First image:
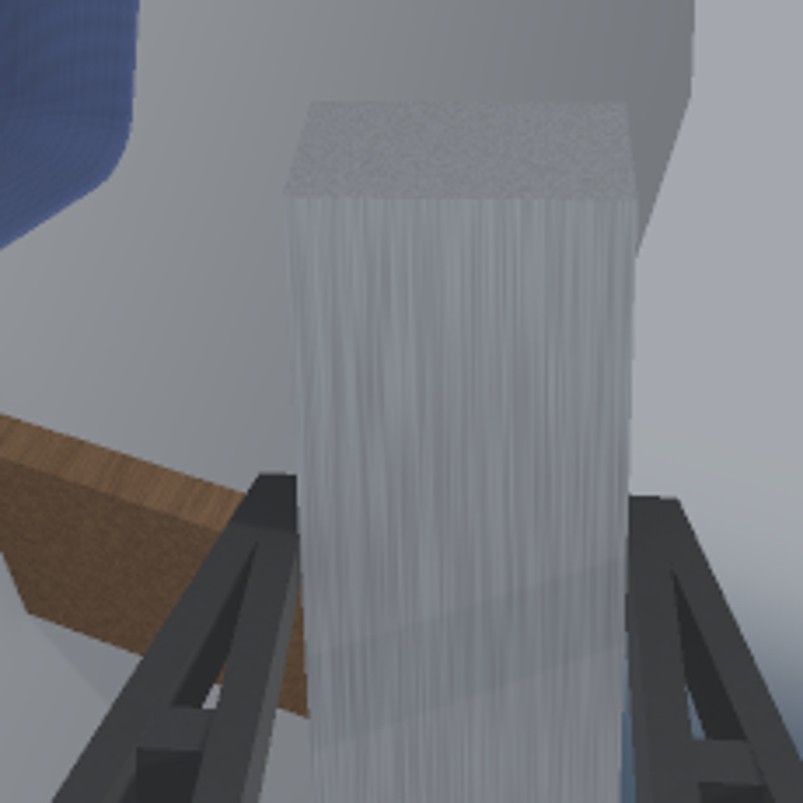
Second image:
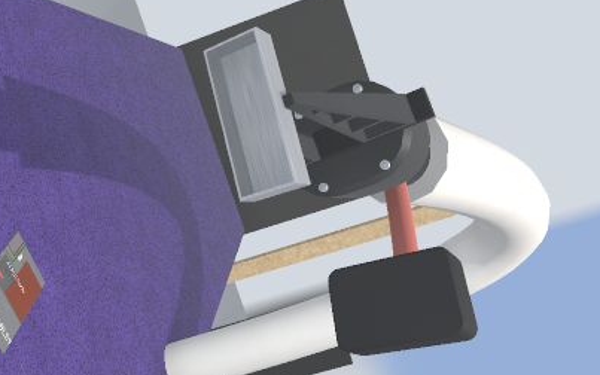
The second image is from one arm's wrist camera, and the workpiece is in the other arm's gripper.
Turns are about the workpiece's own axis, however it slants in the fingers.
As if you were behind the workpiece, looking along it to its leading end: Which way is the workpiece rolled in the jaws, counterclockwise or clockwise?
Counterclockwise
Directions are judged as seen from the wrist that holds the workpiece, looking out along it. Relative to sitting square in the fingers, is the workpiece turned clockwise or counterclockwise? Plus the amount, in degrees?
Counterclockwise, 3.4°
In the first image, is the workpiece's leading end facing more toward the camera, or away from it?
Away
